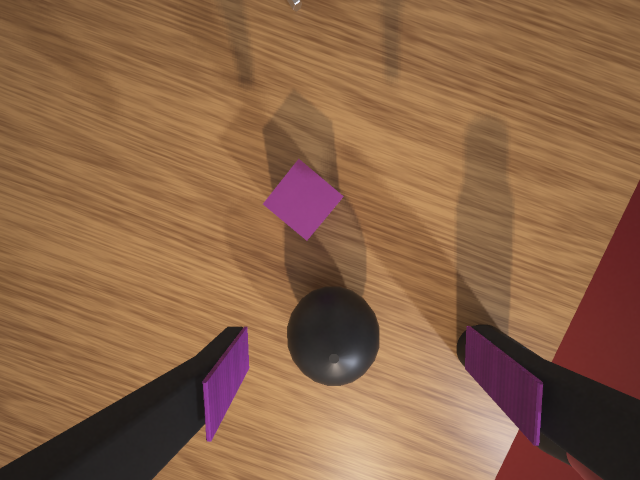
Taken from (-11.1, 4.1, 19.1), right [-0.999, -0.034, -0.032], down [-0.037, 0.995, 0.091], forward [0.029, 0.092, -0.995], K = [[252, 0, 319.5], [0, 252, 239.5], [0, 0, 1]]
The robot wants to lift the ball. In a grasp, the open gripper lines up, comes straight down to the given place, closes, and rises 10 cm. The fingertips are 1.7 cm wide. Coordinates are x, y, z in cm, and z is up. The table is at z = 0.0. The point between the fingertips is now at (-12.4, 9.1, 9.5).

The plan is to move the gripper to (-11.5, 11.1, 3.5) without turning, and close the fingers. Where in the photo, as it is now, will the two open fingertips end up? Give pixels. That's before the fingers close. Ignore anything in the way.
(264, 327) and (397, 327)

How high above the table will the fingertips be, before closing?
3.5 cm

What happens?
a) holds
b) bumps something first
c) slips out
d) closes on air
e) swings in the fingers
a

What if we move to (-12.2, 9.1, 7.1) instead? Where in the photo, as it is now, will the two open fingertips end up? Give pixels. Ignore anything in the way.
(261, 321) and (434, 321)
